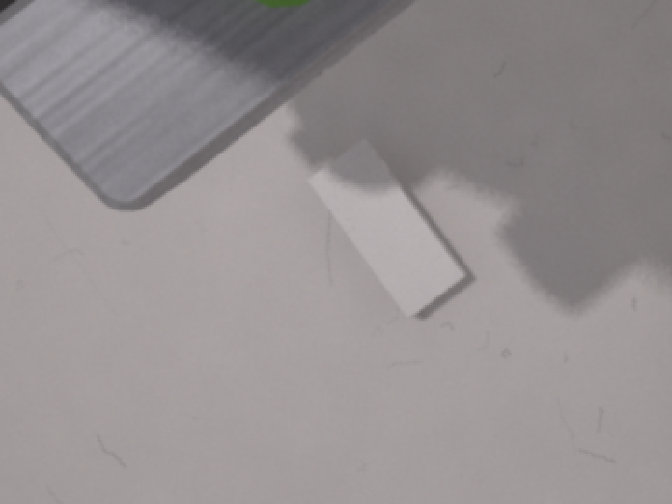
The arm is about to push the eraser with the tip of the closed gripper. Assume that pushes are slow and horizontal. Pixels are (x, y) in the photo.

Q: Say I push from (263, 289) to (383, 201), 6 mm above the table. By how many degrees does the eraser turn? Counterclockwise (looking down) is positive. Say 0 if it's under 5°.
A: -30
